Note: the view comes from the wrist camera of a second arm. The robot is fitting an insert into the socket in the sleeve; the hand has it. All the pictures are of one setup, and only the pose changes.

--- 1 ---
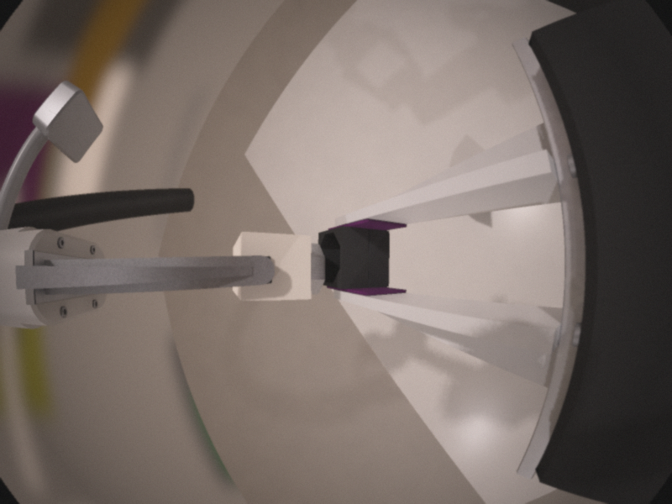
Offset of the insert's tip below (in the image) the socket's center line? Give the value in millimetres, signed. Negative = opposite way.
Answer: +5.9

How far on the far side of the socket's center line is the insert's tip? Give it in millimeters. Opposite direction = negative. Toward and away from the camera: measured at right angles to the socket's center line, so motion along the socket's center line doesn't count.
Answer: +3.8
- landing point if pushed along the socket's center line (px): x=325, y=269
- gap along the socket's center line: 5.6 mm

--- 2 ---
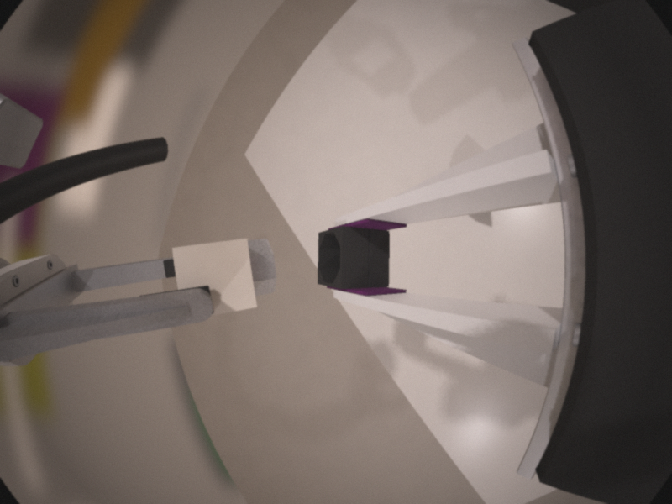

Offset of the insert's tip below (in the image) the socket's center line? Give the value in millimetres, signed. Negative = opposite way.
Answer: +4.3

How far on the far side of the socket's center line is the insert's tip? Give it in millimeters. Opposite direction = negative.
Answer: +2.8
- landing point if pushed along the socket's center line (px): x=326, y=266
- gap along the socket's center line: 30.7 mm
